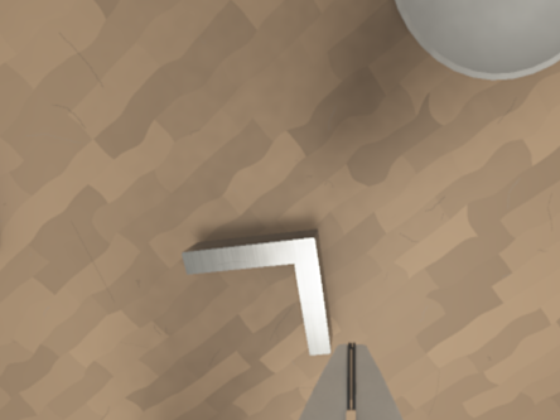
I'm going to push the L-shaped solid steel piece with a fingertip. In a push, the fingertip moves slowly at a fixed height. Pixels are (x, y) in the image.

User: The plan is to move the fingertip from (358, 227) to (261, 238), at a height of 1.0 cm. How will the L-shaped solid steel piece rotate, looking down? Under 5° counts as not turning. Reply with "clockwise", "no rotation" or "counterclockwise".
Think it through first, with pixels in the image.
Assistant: In the image, it goes mostly left.
The center of mass is at (282, 273).
The push's line passes above the center of mass.
Pushing left, above the center of mass, turns it counterclockwise.
Answer: counterclockwise
